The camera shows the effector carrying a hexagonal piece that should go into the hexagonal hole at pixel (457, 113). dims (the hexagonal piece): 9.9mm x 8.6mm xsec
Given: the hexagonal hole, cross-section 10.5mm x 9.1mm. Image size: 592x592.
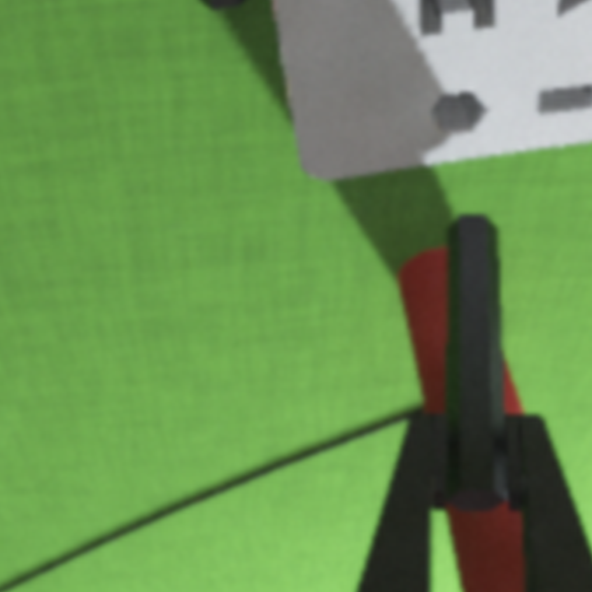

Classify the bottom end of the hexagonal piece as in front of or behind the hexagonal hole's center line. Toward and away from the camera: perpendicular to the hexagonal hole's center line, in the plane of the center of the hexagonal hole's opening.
behind
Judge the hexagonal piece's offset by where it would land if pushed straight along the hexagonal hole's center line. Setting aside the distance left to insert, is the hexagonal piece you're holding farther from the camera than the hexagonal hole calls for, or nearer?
Farther
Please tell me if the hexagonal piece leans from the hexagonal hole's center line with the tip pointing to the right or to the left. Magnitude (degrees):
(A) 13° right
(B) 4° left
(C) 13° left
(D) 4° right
A
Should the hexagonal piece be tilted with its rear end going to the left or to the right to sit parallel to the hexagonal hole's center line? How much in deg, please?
13° right
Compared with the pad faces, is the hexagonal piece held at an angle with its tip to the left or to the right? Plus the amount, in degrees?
0°
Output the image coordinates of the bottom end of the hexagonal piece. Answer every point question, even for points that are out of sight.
(472, 229)
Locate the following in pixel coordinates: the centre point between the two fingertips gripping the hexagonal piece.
(475, 422)
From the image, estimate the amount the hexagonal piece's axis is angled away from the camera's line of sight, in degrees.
51
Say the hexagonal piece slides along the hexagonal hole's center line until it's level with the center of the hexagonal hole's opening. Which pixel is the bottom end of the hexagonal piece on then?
(461, 195)
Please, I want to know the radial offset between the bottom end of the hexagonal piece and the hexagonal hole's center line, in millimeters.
21.1
